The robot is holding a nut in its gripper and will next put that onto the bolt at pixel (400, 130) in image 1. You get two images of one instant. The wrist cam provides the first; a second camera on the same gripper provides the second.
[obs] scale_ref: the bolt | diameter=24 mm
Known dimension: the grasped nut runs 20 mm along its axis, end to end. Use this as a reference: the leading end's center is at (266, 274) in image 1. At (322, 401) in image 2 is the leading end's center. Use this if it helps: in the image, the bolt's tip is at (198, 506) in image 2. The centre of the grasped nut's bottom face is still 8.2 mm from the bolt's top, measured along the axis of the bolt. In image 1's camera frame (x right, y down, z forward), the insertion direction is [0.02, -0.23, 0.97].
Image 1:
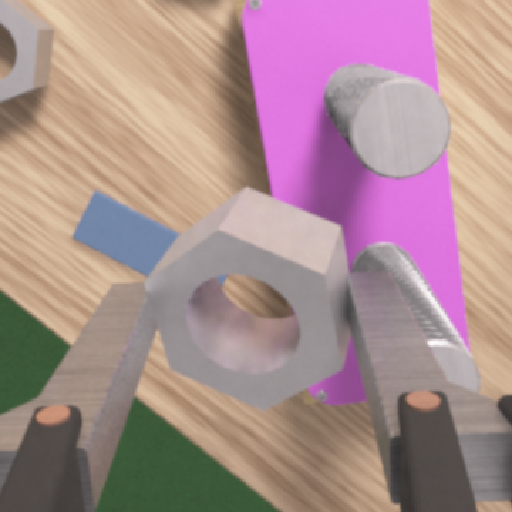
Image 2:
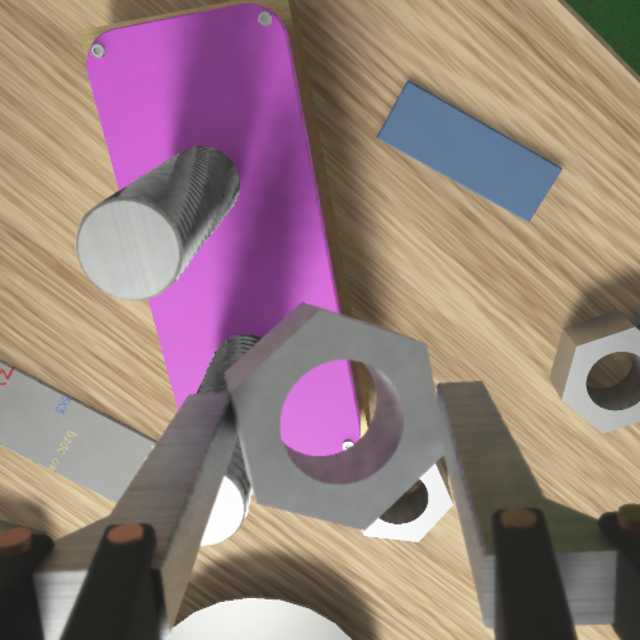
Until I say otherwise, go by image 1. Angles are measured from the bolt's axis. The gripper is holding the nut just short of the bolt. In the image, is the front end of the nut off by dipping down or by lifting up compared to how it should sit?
up
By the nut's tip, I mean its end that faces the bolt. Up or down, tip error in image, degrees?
Up 13°
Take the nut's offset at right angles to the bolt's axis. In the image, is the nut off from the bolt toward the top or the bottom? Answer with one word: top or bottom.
bottom
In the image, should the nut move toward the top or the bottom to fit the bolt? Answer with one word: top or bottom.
top
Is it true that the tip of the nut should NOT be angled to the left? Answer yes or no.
no
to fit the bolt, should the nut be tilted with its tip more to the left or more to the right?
left
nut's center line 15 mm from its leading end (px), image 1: (249, 310)
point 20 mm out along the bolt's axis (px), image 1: (417, 142)
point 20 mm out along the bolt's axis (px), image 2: (180, 558)
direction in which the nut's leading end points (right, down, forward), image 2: [-0.22, -0.09, 0.97]
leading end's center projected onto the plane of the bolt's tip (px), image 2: (323, 385)
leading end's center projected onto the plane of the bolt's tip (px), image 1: (266, 263)
